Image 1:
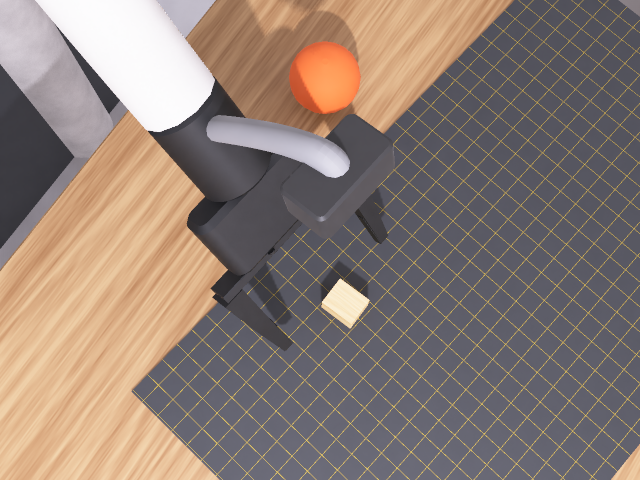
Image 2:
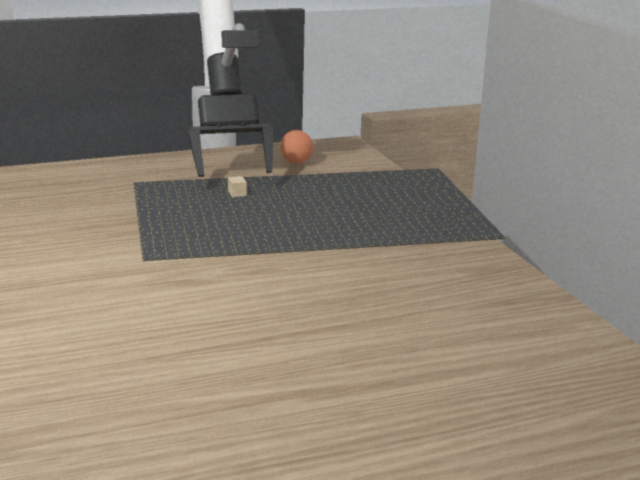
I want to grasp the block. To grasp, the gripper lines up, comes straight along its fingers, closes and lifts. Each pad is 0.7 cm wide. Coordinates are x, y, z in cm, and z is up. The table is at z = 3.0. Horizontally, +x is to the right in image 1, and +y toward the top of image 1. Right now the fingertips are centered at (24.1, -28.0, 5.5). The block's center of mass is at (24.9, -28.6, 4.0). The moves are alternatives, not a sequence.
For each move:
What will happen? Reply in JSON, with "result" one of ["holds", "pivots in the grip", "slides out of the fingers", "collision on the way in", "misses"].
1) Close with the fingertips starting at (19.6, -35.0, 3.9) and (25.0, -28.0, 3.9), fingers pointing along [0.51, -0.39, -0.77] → {"result": "collision on the way in"}
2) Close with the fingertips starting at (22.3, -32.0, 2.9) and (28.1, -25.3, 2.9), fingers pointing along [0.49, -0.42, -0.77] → {"result": "collision on the way in"}
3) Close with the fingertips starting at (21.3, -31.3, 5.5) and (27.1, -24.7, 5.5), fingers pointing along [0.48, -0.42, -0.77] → {"result": "misses"}
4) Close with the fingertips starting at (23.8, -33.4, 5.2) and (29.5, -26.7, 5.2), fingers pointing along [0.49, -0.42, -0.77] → {"result": "misses"}
